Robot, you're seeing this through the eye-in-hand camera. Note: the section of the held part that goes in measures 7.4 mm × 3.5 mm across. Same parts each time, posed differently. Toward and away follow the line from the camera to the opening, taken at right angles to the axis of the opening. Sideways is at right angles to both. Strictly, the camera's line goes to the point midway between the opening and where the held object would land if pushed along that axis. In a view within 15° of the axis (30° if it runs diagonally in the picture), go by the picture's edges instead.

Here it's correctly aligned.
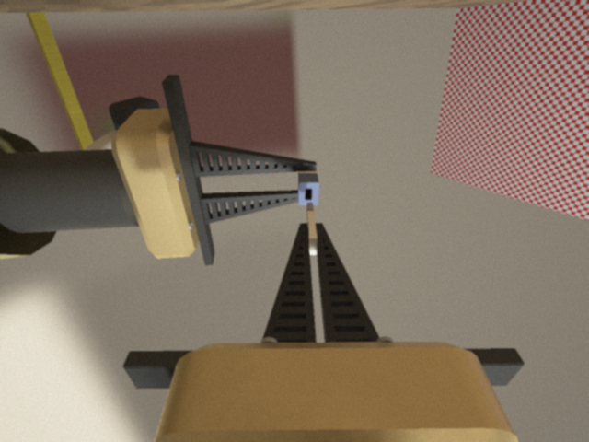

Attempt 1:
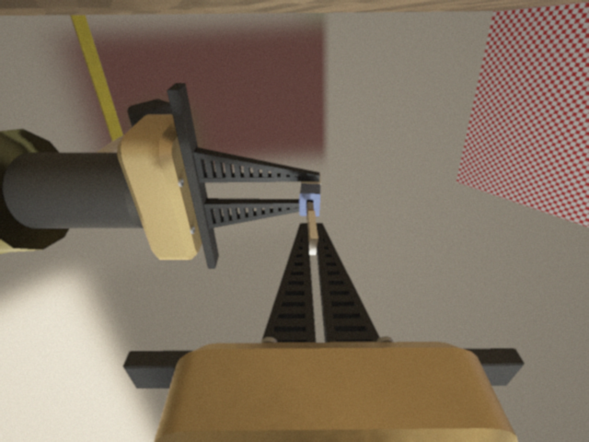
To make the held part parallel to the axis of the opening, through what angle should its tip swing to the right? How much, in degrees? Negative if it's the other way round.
+5
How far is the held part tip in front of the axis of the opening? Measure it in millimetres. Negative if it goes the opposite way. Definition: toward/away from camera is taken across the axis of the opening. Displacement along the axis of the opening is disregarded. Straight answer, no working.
+4.3
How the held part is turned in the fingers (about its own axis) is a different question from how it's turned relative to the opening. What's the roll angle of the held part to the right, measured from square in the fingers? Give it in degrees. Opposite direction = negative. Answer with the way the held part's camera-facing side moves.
+5
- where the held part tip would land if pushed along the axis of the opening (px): [310, 199]

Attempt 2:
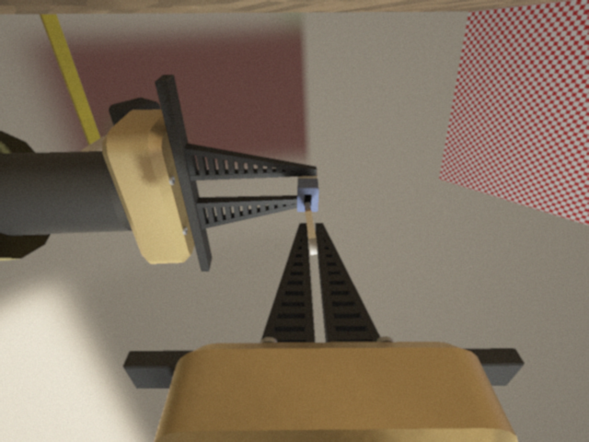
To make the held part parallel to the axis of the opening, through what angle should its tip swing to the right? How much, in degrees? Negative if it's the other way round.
+4
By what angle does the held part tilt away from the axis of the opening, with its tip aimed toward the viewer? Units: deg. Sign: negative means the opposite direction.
0
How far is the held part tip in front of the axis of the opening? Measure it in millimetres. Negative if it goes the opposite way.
-1.9
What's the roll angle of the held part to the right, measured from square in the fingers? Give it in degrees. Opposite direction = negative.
-8
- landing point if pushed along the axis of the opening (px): [307, 203]

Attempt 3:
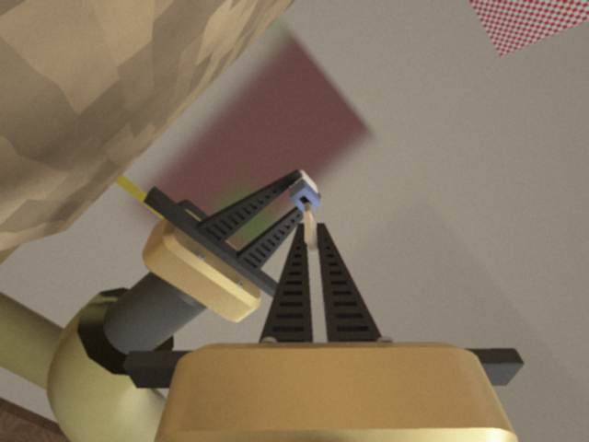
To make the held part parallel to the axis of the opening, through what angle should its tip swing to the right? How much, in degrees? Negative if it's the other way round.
-4
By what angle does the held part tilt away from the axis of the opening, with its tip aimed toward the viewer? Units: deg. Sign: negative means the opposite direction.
+2
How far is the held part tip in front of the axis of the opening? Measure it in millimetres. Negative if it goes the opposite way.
+3.3
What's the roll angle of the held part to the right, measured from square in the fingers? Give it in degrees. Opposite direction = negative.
-24
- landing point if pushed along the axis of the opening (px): [306, 196]

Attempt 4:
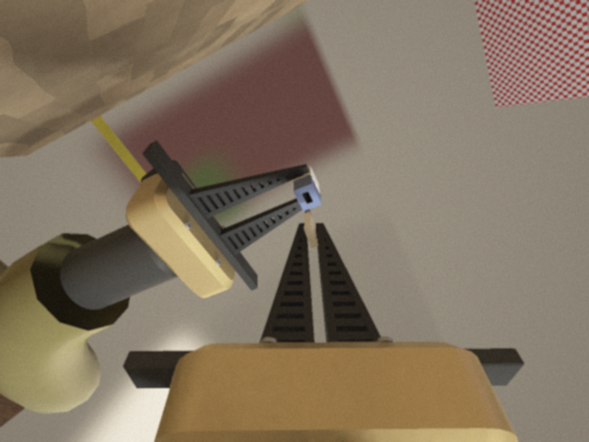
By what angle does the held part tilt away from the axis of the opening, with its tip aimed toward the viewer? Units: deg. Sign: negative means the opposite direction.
-17
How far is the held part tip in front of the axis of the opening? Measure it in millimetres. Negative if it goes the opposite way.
-3.3
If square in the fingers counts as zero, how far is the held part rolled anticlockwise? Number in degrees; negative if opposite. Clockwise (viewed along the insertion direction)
+20
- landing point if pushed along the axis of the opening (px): [308, 202]

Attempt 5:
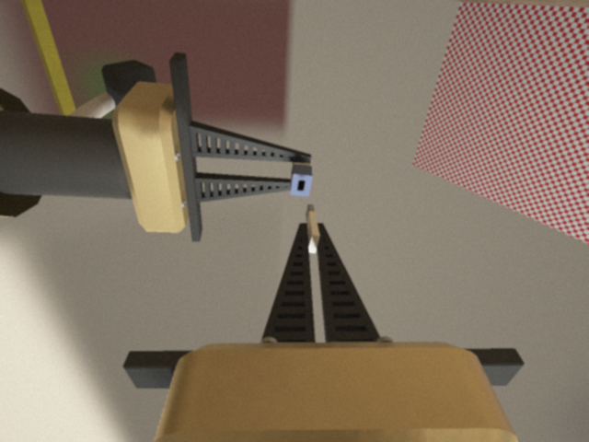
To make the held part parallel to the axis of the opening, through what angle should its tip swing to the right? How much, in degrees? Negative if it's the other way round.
+2
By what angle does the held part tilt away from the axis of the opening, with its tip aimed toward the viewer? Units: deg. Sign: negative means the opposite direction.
-10
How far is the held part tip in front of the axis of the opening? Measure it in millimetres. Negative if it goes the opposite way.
+0.2
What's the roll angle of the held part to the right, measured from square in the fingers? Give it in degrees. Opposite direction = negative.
+10
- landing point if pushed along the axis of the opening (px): [308, 185]

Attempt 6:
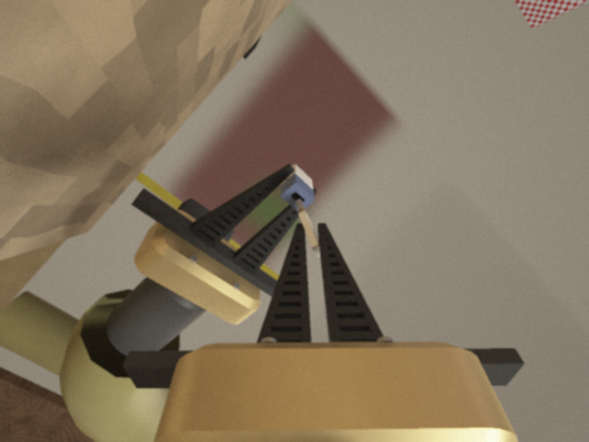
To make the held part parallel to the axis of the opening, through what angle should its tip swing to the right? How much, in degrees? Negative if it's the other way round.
+13
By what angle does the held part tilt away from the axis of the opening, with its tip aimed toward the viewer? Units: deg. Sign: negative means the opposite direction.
+15
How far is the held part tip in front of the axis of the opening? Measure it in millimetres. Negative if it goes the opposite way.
-1.2
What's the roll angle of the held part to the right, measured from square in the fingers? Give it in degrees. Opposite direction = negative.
-24
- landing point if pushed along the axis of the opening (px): [299, 199]

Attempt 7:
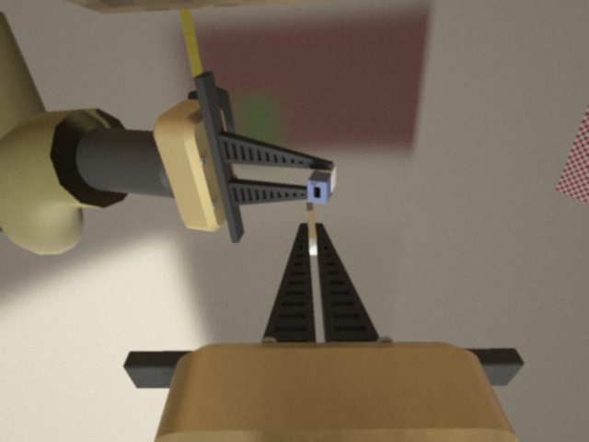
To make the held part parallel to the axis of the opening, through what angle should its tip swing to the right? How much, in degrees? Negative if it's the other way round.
+18
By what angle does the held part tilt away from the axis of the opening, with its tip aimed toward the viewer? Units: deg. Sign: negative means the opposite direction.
-9
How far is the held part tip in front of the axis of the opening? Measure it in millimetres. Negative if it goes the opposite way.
+2.2
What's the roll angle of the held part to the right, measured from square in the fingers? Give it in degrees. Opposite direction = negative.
-2
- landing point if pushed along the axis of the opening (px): [318, 190]
